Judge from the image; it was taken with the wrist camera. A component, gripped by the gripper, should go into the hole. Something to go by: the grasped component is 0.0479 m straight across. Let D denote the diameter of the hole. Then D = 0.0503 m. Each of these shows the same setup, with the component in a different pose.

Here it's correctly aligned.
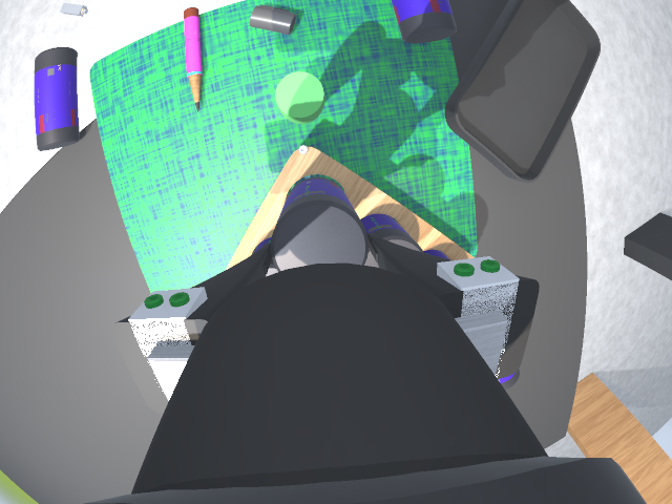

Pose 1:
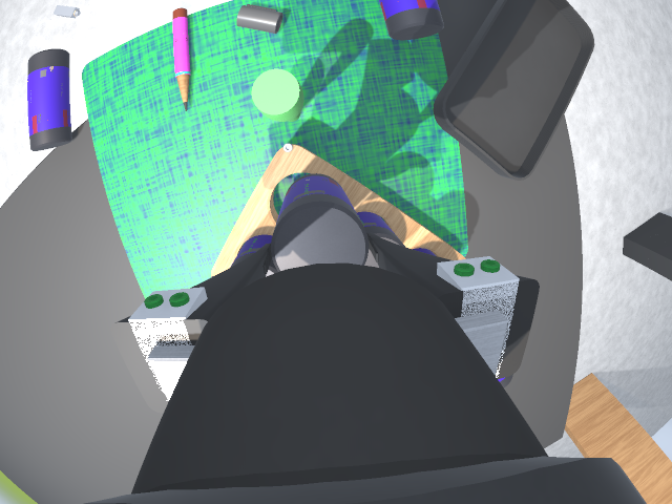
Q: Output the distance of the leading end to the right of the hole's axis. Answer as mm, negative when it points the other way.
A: 10.5
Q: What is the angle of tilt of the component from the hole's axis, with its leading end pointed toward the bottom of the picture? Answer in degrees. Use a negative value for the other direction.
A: -2
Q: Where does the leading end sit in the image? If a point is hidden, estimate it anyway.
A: (315, 204)
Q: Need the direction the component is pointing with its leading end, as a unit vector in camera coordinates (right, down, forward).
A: [-0.08, -0.37, 0.92]

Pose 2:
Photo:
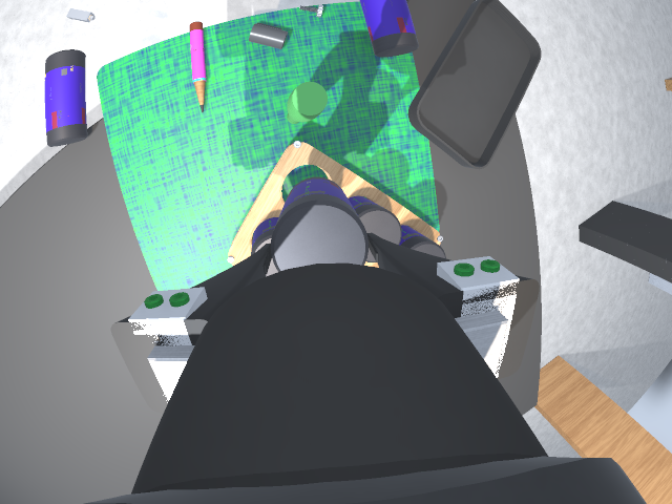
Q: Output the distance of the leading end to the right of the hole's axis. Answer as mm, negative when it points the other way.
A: -0.9
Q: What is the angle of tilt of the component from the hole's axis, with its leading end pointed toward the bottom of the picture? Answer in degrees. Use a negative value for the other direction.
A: -1
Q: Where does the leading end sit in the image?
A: (316, 207)
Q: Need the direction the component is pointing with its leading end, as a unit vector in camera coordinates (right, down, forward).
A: [-0.07, -0.34, 0.94]

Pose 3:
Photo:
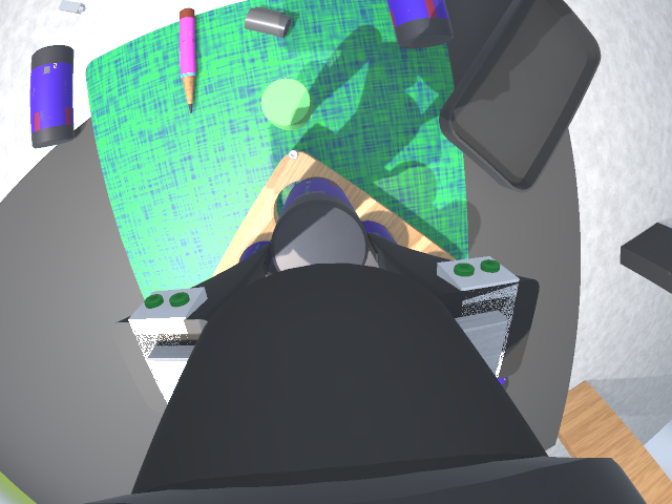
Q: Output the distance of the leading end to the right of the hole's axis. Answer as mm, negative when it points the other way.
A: 8.7
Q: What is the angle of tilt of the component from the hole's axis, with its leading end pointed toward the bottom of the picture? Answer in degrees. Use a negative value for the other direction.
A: 0
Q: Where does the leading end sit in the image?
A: (316, 207)
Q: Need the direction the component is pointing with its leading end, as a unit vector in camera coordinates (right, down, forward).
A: [-0.07, -0.34, 0.94]

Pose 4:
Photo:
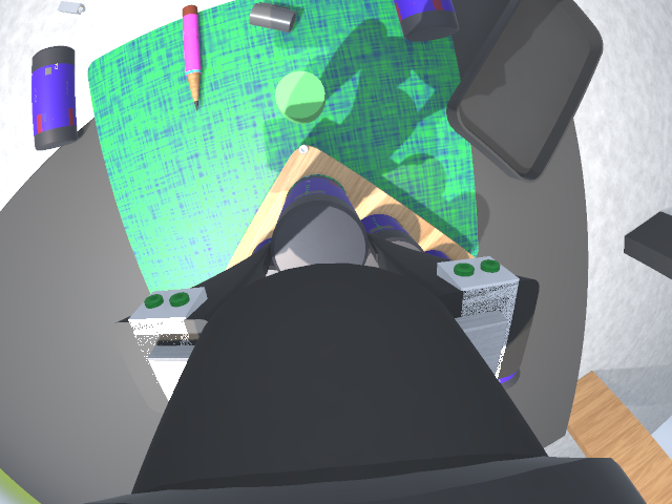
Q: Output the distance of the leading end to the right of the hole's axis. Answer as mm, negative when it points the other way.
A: -0.3
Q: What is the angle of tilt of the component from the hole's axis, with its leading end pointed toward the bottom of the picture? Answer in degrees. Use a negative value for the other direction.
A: 0
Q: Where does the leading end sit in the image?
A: (316, 206)
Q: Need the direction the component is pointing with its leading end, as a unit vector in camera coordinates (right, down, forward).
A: [-0.07, -0.35, 0.93]
